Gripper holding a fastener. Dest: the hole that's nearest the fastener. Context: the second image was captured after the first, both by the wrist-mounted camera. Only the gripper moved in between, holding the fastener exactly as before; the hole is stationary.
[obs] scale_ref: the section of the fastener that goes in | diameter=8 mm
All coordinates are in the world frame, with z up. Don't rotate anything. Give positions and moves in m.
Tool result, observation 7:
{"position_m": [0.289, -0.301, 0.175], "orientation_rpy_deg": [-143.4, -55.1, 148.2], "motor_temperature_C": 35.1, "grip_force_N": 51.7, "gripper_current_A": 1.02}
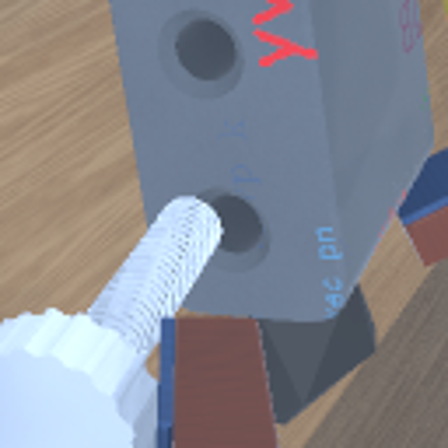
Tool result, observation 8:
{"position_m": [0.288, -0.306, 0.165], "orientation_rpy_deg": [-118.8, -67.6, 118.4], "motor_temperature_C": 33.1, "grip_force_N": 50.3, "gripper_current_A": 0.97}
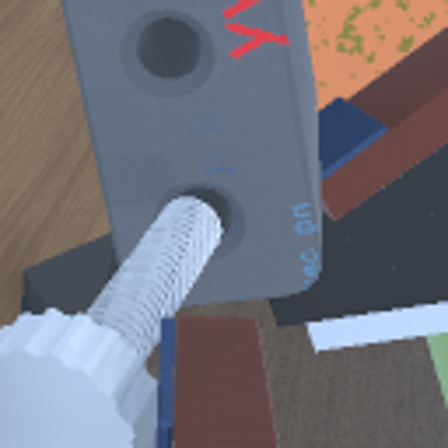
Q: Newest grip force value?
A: 50.3 N
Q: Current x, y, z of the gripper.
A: [0.288, -0.306, 0.165]
